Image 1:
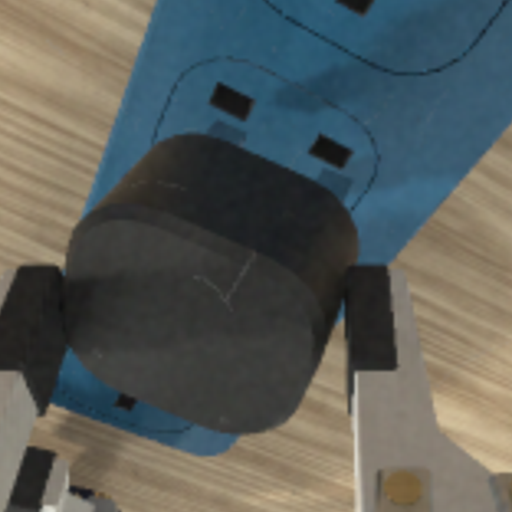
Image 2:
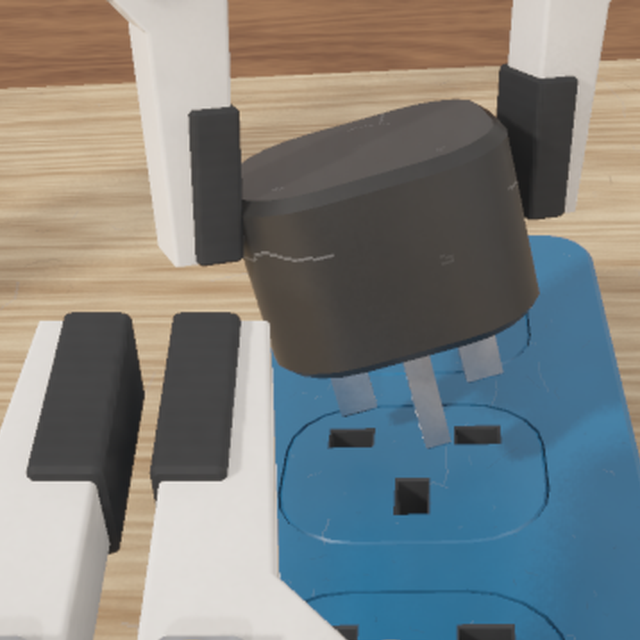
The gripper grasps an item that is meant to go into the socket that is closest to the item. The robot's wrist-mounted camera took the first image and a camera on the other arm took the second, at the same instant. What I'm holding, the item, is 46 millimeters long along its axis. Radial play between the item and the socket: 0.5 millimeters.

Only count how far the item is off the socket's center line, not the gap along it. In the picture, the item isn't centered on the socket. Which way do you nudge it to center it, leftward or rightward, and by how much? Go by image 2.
Leftward, 3.1 mm
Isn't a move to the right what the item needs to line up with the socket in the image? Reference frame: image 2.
No
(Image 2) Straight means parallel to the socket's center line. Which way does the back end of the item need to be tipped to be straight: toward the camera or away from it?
The back end needs to be tipped toward the camera.
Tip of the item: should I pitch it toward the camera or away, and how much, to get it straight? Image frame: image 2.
Away, 6.7°
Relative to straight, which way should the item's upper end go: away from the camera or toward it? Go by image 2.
Its upper end should go toward the camera.
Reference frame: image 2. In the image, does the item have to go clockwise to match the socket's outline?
Yes.
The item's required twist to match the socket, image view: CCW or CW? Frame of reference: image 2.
CW
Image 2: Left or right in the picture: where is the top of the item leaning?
Left
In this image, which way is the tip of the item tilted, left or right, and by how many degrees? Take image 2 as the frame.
Right, 10.6 degrees
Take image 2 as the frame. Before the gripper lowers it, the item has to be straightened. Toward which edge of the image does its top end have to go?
Right
